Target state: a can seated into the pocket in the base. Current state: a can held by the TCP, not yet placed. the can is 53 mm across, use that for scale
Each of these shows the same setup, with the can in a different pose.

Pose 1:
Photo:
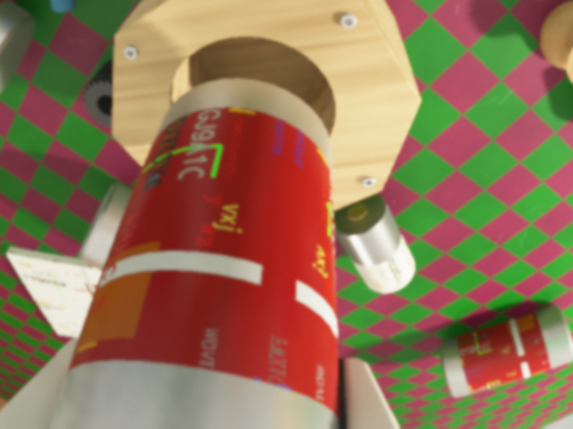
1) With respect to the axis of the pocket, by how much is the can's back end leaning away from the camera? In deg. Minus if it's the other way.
0
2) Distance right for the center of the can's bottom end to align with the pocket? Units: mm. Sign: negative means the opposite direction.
0.0
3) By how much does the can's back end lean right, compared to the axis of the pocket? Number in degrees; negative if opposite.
0
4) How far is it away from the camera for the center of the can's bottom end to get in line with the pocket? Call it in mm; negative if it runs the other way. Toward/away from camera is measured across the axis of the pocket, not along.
0.0
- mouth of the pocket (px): [251, 112]

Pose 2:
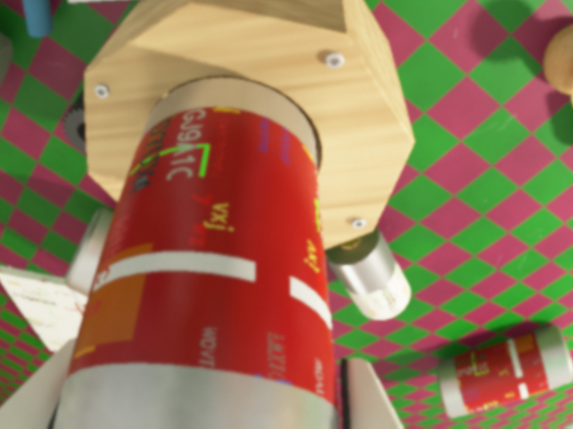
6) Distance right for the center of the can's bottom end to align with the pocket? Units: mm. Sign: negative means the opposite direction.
1.3
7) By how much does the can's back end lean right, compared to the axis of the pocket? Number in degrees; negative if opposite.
3
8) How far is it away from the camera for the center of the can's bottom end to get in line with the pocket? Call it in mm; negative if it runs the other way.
4.0
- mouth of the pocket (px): [232, 153]

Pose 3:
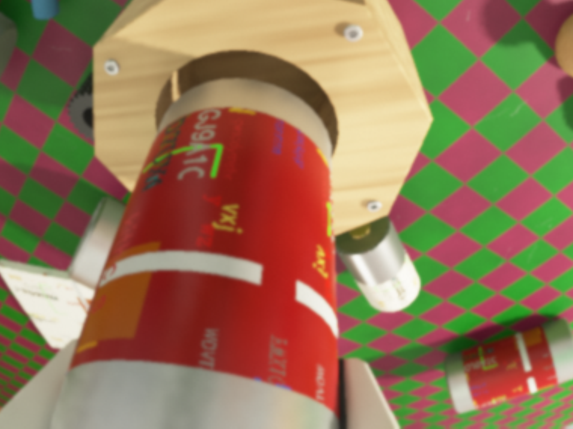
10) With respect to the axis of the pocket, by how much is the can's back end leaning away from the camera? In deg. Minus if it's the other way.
0
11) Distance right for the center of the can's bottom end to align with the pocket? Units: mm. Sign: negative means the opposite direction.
-0.7
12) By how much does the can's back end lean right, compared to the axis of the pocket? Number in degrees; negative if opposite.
0
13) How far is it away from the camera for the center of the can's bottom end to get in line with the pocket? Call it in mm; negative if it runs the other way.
-3.9
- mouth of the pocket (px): [245, 132]

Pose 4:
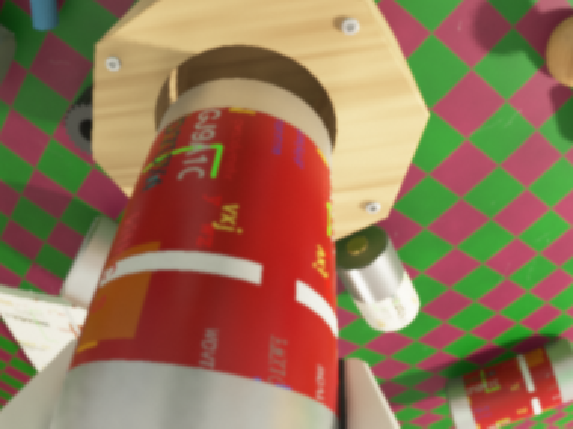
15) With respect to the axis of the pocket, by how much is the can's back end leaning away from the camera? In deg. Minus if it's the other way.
5
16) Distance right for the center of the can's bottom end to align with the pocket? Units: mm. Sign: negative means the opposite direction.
-1.1
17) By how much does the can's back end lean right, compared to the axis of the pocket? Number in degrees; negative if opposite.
0
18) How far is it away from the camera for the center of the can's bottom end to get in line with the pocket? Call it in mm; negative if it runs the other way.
-4.1
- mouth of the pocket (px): [244, 130]

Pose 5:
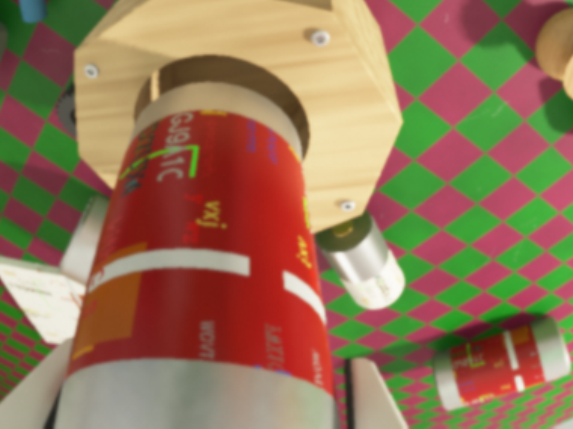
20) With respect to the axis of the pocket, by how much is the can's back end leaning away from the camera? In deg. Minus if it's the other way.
-3
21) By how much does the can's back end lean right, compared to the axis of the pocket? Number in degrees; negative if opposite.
5
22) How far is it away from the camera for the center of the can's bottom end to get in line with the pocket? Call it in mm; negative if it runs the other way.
-2.6
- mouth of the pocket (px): [220, 133]

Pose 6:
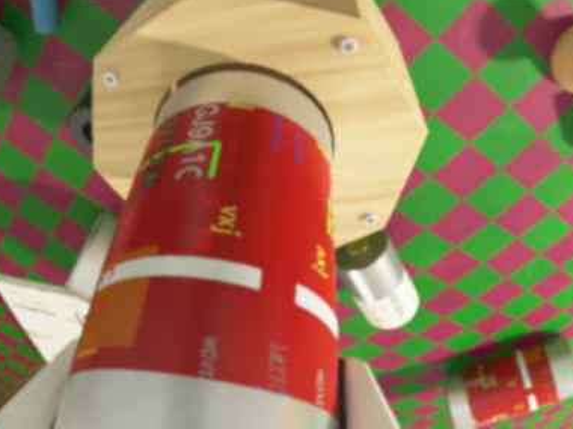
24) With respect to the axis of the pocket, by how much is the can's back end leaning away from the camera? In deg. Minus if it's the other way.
5
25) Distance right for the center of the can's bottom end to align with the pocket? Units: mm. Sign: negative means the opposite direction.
-0.1
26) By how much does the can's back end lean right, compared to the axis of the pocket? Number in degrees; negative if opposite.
1
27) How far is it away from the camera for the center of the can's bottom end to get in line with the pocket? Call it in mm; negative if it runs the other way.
3.4
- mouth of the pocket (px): [242, 144]

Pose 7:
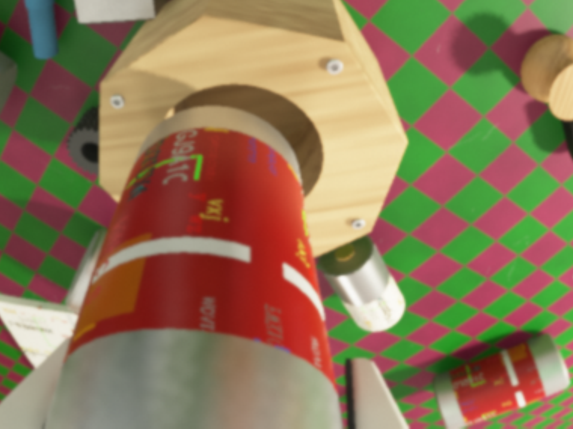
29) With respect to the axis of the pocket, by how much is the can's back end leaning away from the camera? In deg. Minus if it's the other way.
-6
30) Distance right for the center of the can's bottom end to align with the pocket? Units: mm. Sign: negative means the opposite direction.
6.3
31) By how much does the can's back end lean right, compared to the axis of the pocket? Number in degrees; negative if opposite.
2
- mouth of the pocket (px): [239, 158]

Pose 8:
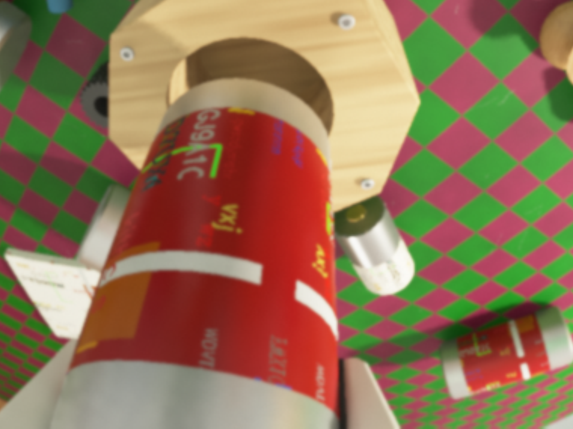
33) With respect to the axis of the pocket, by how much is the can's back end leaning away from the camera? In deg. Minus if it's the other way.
0
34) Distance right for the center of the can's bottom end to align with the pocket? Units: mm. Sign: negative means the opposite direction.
-0.6
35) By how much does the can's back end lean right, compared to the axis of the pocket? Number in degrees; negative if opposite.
0
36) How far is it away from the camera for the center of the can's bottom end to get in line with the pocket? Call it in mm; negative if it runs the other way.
-0.4
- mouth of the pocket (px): [248, 113]
